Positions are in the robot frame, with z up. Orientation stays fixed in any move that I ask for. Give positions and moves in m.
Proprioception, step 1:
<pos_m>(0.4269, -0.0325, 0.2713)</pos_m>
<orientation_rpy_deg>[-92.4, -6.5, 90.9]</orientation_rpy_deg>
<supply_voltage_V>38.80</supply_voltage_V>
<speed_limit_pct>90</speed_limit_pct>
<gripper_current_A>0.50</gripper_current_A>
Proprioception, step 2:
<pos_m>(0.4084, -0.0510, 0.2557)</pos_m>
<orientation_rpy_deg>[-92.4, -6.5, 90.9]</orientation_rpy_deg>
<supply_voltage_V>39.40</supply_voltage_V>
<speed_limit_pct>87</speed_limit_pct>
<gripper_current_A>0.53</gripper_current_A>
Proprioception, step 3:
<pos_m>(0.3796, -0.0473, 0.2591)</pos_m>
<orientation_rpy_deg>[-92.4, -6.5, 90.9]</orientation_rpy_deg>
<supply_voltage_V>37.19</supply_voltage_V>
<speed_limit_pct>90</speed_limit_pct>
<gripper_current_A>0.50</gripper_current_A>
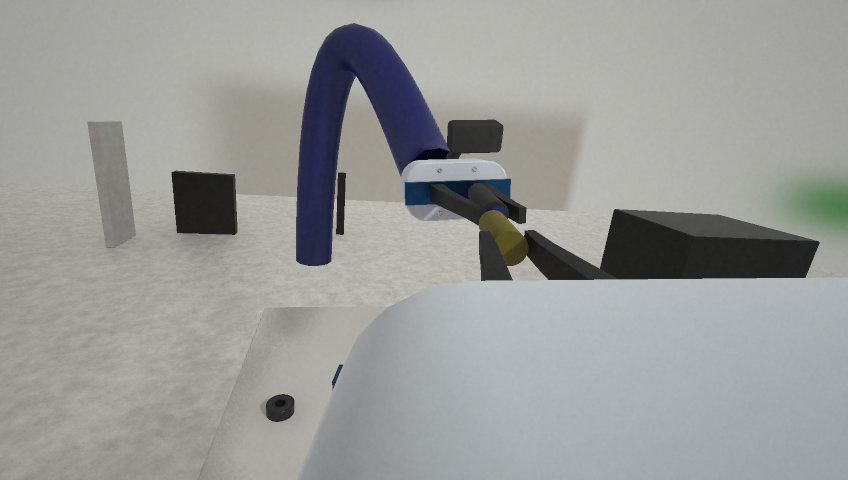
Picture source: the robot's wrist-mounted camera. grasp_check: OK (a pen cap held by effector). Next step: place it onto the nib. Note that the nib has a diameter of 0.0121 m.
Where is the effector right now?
(0.3796, -0.0473, 0.2591)
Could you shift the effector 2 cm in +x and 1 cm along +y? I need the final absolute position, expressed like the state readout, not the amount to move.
(0.3996, -0.0373, 0.2591)
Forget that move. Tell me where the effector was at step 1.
(0.4269, -0.0325, 0.2713)
